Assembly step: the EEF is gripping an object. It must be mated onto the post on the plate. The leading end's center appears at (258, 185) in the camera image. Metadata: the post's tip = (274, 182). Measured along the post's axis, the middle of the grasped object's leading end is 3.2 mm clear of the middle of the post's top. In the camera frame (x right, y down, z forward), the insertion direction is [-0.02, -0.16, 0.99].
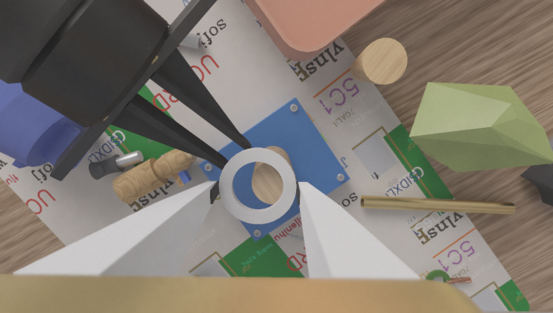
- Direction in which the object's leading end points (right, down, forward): [0.01, -0.16, 0.99]
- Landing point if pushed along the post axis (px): (258, 183)
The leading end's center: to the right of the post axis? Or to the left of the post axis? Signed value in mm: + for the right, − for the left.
-8.9
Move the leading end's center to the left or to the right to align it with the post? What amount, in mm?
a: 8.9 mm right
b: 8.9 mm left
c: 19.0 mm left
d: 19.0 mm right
a
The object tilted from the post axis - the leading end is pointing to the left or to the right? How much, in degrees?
Right, 1.8°
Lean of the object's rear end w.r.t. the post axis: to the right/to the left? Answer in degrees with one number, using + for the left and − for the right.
+1.8
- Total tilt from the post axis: 1.8°
